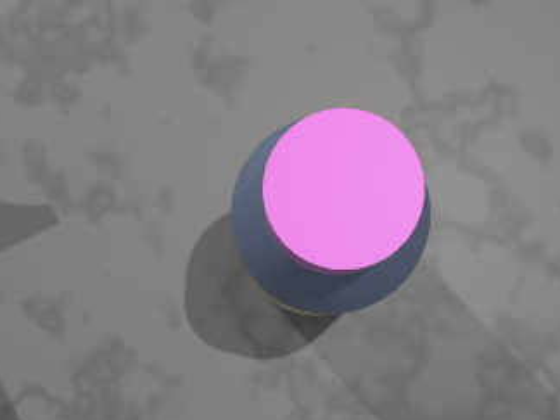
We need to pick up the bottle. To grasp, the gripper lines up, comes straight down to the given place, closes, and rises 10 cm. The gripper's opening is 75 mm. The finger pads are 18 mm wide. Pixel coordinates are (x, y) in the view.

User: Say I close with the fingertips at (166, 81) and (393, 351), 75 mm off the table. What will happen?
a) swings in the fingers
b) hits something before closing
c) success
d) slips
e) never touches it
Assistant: c
